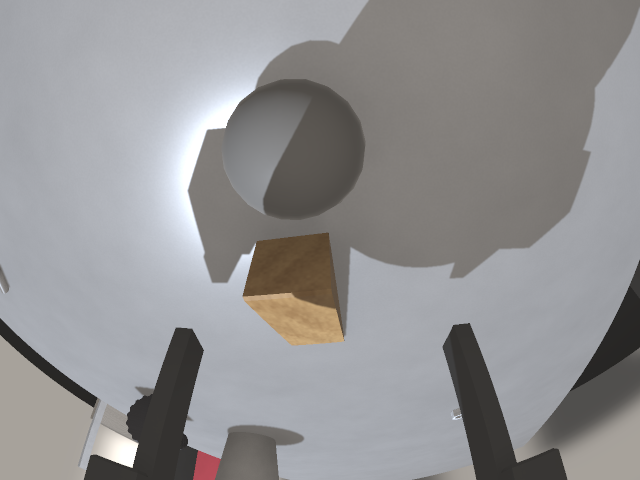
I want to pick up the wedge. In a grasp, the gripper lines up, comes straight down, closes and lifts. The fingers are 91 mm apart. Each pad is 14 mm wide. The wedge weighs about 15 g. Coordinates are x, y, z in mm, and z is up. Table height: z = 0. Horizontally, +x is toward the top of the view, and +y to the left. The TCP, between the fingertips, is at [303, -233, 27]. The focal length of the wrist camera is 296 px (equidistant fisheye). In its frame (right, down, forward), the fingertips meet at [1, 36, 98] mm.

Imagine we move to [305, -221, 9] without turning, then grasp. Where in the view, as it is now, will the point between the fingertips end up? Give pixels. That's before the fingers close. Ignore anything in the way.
[290, 301]

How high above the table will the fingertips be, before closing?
9 mm

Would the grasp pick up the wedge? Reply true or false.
true
